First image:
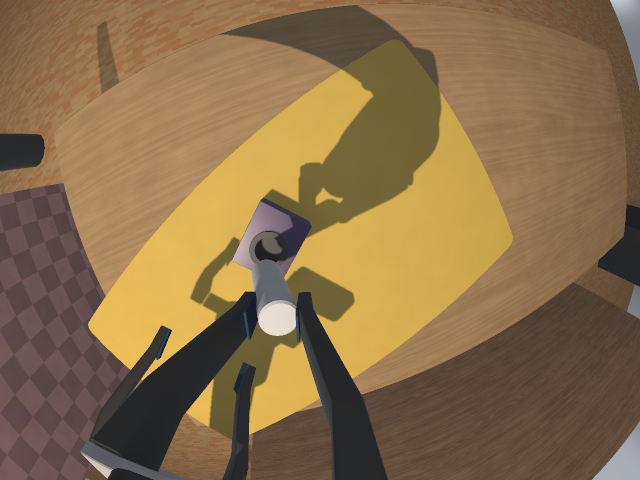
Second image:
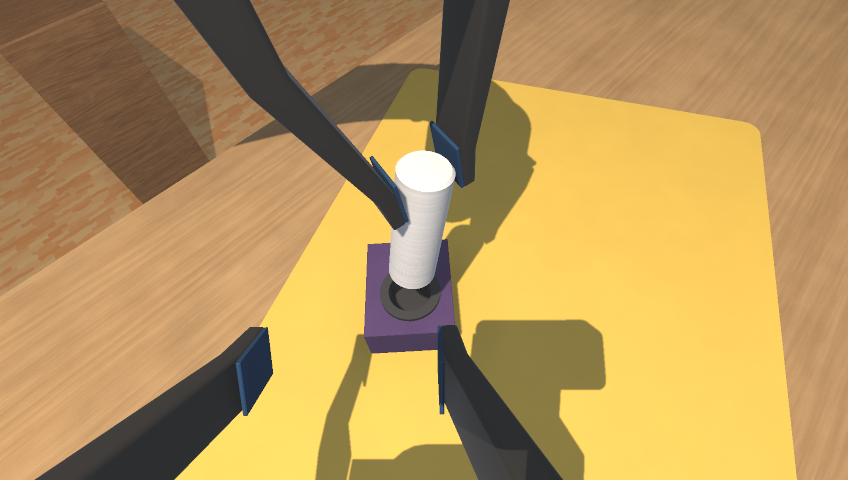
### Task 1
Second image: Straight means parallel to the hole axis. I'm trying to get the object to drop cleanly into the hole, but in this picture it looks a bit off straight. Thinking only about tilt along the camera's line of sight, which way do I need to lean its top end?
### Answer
Toward the camera
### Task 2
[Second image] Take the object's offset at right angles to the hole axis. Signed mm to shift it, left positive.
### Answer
3 mm
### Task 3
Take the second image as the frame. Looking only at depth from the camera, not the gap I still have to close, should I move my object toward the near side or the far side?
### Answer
Toward the far side.
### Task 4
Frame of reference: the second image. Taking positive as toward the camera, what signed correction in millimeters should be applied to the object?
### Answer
-7 mm
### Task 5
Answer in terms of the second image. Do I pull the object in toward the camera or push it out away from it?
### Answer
Push it out away from the camera, 7 mm.
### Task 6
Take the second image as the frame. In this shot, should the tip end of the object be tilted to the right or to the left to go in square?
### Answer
It should be tilted to the right.
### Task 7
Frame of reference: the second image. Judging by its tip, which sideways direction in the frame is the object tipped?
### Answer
Left
